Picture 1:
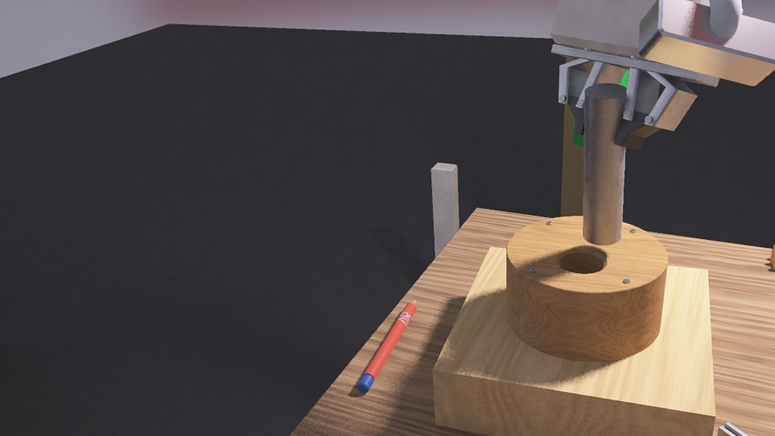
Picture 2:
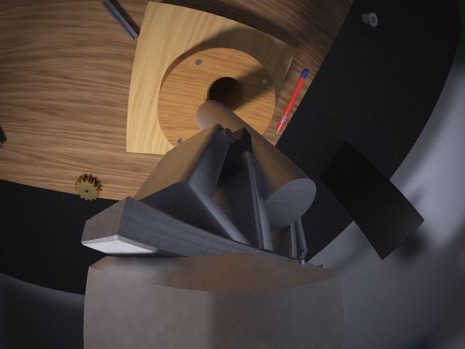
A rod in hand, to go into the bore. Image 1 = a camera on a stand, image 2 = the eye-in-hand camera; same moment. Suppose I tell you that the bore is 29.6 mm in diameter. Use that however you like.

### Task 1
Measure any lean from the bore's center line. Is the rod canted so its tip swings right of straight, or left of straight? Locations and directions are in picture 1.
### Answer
Right
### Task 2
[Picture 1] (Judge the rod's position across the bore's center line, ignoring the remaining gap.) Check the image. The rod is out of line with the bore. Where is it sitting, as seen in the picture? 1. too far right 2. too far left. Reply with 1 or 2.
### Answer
1
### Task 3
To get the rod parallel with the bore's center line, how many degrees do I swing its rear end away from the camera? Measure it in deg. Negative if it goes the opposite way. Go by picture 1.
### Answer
6
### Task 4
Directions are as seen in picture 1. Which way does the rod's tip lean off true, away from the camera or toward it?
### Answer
Away
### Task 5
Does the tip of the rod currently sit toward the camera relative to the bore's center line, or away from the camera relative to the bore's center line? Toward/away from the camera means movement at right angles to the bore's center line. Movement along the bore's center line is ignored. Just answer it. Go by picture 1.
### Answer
Away
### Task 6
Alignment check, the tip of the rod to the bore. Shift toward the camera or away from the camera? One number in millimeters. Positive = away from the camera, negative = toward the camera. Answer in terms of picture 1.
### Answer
-16.3
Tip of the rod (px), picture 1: [602, 235]
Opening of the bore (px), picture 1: [581, 261]
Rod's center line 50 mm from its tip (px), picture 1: [603, 170]
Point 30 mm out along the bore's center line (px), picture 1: [583, 220]
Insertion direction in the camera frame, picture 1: [0.07, 0.90, 0.44]
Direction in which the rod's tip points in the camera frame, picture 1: [0.12, 0.85, 0.51]
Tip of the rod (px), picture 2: [211, 115]
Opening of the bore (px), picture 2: [226, 94]
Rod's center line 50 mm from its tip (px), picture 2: [234, 141]
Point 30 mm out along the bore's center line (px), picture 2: [238, 106]
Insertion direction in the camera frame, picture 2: [-0.30, -0.64, 0.71]
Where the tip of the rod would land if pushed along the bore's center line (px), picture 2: [208, 110]
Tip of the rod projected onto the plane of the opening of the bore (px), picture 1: [601, 250]
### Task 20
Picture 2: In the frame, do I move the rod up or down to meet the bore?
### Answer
up
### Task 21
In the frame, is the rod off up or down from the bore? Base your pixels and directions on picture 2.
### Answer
down
